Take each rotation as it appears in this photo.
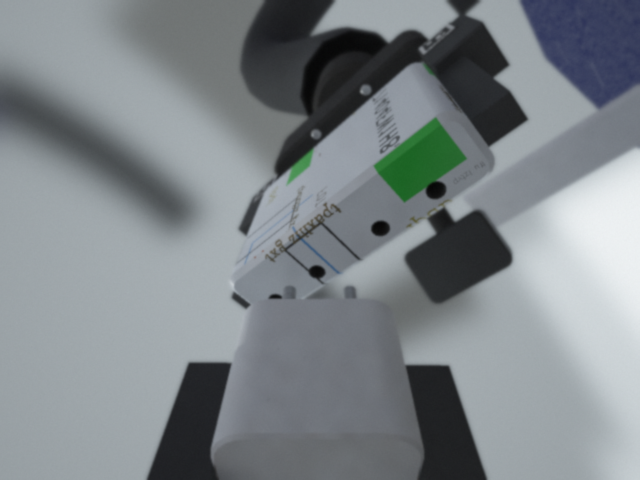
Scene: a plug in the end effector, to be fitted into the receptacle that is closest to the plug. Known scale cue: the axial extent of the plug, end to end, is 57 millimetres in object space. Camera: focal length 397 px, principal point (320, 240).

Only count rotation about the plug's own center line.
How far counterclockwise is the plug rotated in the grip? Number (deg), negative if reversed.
1
